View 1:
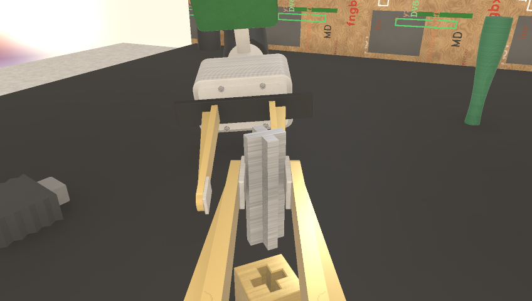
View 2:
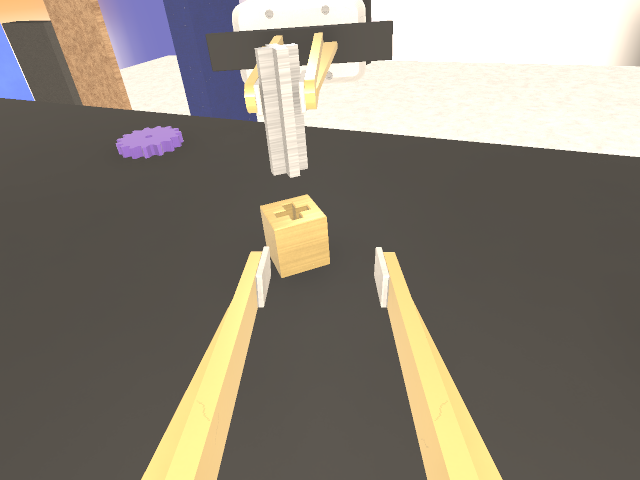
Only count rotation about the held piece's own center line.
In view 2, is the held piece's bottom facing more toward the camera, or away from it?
Away

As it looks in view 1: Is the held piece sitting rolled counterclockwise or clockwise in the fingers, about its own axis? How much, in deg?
Counterclockwise, 23°

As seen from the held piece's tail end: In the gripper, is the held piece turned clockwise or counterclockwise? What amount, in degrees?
Counterclockwise, 23°

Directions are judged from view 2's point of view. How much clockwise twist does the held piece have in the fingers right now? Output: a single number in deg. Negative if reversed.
-23
